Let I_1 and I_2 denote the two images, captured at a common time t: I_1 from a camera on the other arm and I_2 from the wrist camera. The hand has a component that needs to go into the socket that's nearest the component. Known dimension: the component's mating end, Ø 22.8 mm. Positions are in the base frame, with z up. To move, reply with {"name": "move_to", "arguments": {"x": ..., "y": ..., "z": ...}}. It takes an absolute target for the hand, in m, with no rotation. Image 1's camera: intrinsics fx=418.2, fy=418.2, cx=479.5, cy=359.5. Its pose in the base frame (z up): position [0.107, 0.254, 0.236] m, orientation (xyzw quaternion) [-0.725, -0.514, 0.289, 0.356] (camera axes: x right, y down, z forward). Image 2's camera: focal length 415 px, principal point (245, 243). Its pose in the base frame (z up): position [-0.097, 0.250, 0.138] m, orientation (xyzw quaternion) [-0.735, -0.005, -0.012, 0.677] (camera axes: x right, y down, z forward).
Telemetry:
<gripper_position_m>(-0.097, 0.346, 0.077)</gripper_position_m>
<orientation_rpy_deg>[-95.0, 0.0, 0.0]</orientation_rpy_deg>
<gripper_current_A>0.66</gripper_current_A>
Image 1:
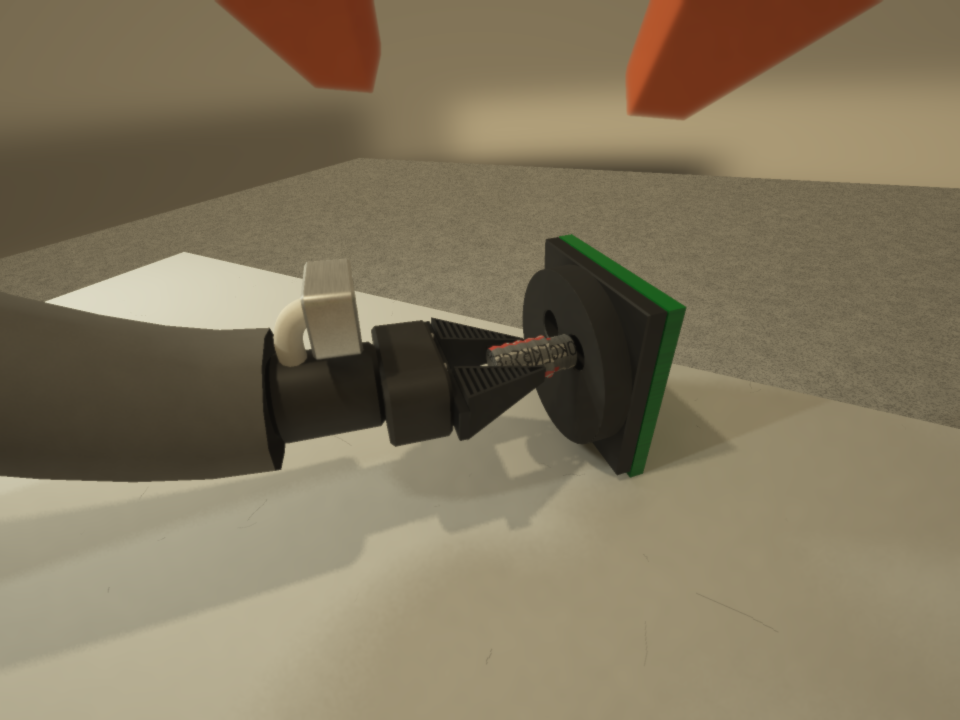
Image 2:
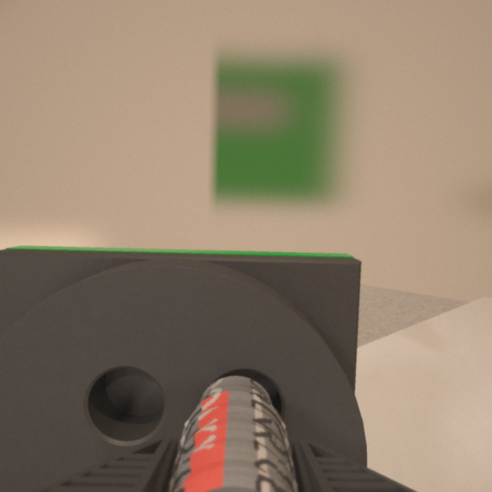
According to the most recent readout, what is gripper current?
0.66 A
